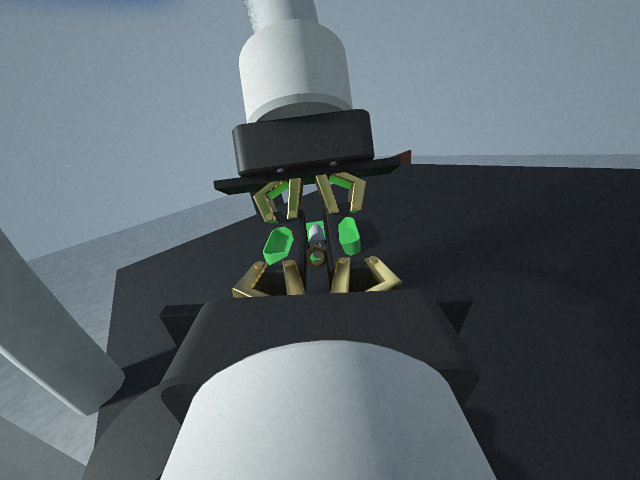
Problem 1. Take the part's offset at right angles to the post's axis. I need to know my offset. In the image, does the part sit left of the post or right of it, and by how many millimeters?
Left of it, 2 mm
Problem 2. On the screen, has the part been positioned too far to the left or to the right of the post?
It has been positioned too far to the left.
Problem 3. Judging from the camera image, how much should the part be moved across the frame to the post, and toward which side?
2 mm toward the right
